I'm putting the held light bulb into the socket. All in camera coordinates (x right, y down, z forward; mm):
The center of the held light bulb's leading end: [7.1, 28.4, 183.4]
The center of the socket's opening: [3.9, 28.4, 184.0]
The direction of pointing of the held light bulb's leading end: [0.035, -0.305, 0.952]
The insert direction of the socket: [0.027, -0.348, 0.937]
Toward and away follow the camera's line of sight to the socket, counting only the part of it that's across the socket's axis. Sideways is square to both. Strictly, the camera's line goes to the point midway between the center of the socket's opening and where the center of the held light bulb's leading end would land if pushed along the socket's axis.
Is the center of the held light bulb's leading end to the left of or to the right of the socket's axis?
Right
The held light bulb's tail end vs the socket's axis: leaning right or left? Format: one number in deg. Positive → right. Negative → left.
0
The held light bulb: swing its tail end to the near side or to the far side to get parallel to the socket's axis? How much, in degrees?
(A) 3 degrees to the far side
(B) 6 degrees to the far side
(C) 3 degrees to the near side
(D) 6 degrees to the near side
A
